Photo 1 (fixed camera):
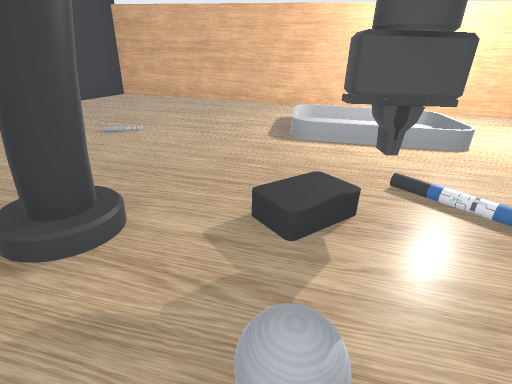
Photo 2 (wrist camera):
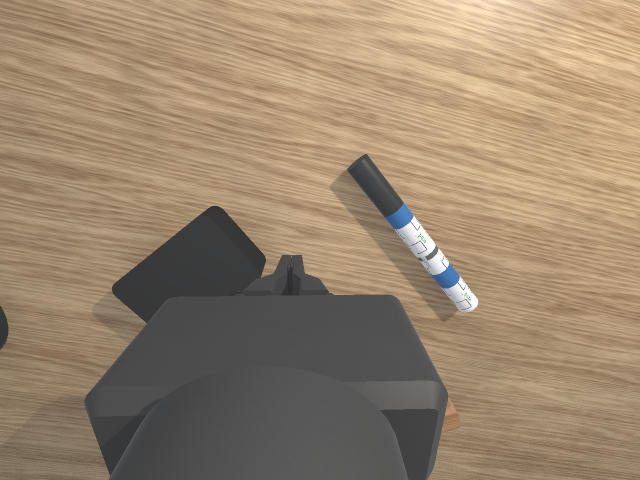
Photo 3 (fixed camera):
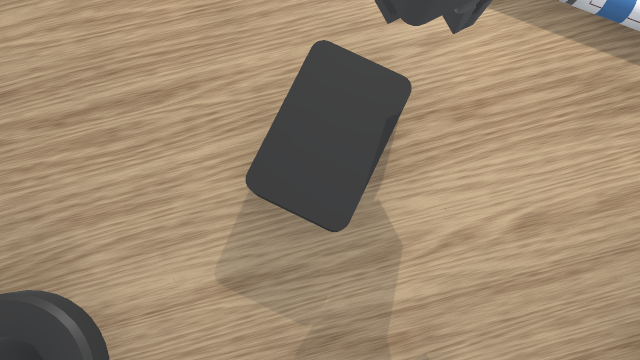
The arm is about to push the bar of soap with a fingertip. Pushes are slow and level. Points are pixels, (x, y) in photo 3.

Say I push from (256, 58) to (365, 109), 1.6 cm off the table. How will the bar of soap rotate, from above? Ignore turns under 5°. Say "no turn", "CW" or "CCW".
CW
